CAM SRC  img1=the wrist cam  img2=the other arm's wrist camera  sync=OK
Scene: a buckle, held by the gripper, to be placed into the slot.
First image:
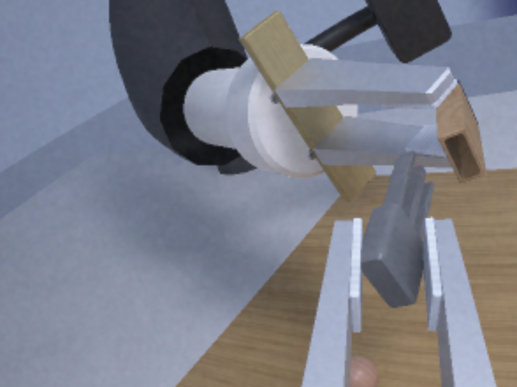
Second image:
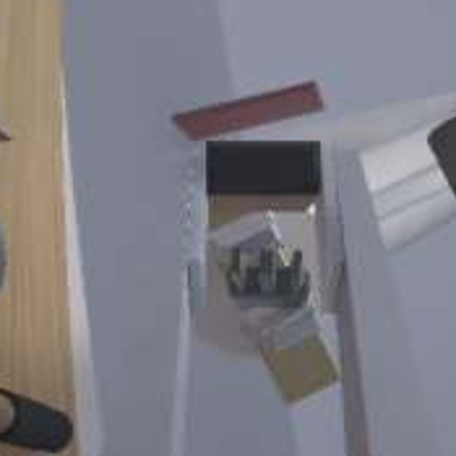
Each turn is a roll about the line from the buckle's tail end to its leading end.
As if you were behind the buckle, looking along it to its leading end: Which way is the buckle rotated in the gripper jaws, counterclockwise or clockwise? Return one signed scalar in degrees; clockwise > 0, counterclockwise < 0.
-28.9
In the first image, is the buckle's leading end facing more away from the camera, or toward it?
away
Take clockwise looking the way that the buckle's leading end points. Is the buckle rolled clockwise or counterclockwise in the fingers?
counterclockwise
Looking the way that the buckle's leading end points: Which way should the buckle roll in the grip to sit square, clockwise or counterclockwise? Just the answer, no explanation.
clockwise
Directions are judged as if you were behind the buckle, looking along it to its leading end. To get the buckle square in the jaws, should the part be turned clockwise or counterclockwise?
clockwise
